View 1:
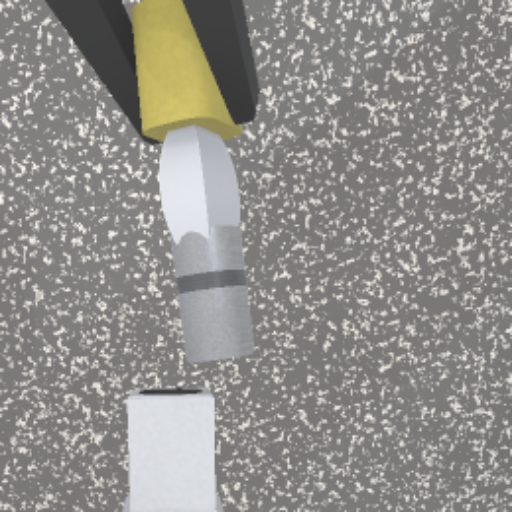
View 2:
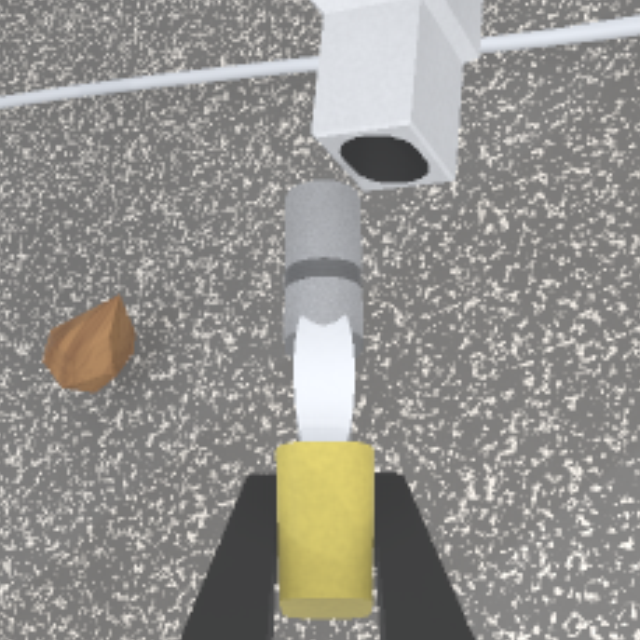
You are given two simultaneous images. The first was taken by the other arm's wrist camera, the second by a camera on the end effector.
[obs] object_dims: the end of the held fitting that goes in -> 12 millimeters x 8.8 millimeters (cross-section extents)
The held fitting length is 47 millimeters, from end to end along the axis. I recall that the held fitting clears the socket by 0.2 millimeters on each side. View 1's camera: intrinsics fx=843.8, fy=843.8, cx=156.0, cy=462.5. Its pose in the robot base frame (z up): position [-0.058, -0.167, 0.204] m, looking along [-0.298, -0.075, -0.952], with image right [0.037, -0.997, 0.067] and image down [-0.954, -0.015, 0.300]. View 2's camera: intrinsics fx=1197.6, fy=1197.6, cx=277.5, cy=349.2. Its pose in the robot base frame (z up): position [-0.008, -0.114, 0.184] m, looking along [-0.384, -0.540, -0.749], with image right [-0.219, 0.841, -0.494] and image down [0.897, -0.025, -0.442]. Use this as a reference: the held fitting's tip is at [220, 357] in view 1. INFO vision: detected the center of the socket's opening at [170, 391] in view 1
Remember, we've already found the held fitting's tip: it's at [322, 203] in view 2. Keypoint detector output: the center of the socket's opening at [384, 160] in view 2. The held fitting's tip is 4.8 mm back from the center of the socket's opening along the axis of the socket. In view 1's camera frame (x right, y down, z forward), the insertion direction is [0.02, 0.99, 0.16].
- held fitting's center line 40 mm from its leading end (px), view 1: [186, 69]
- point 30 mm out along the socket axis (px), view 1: [166, 179]
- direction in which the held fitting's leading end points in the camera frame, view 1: [0.13, 0.98, 0.15]
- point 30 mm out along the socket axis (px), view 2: [363, 408]
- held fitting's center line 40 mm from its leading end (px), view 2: [325, 539]
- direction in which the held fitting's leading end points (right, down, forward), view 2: [0.00, -0.94, 0.34]
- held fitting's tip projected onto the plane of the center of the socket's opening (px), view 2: [326, 166]
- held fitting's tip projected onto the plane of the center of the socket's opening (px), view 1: [221, 390]
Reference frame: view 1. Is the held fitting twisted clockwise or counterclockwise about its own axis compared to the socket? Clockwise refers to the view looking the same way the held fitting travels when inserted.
clockwise
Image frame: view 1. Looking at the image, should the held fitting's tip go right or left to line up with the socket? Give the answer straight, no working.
left
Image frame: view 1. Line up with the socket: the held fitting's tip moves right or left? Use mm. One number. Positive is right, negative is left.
-7.4
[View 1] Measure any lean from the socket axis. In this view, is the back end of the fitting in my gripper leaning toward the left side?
Yes
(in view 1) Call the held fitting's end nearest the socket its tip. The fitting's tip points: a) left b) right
b
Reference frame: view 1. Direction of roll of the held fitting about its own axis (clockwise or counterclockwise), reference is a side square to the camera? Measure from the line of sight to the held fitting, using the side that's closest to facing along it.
clockwise
